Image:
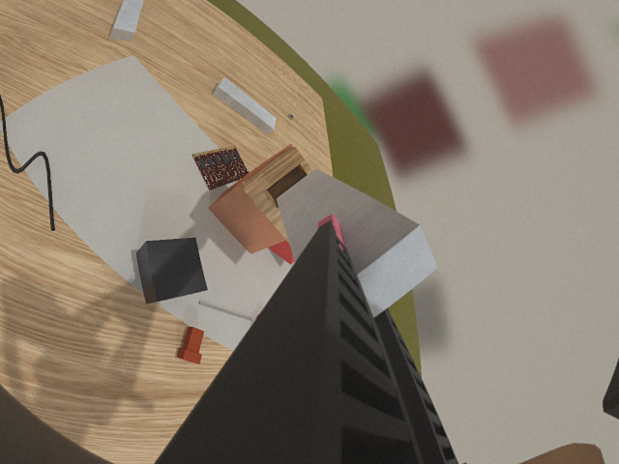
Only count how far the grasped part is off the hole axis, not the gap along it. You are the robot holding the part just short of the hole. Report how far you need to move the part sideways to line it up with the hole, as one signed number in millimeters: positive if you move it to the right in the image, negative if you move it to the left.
-9 mm
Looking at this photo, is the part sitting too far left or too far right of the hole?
It's sitting too far right.
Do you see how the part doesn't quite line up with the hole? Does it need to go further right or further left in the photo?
It needs to go further left.
